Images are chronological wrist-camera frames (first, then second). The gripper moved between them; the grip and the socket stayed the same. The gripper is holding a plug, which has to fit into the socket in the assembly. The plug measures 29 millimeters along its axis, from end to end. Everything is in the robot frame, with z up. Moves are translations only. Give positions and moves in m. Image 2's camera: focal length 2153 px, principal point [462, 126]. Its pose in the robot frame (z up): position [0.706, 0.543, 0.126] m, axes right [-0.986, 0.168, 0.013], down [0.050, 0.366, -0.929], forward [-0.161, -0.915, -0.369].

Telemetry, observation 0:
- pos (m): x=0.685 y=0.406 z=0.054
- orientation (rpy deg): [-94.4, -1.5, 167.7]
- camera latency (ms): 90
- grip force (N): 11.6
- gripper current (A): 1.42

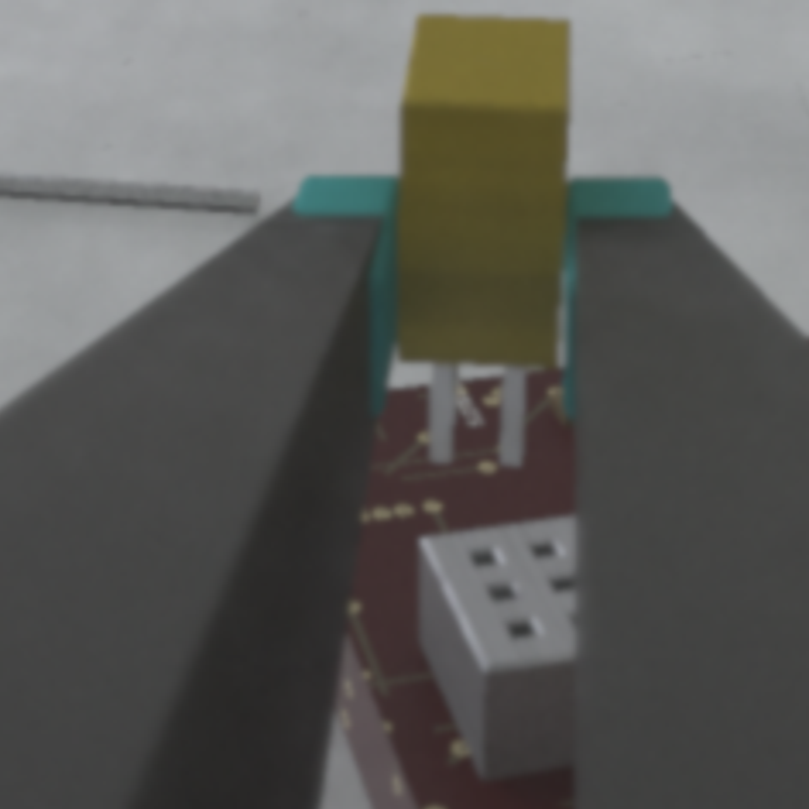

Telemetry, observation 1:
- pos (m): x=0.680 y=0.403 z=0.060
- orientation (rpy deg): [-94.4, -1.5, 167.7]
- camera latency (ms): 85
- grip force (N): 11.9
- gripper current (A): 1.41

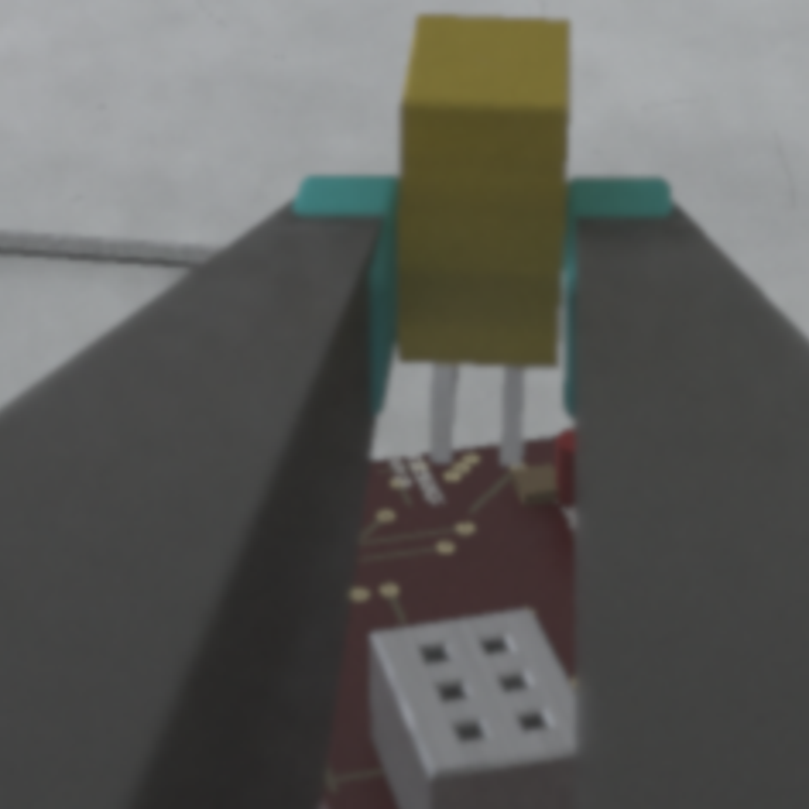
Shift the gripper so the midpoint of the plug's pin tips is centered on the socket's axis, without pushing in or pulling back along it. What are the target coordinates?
x=0.679 y=0.402 z=0.060
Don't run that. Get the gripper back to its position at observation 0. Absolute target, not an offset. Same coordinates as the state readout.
x=0.685 y=0.406 z=0.054
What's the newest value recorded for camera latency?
85 ms
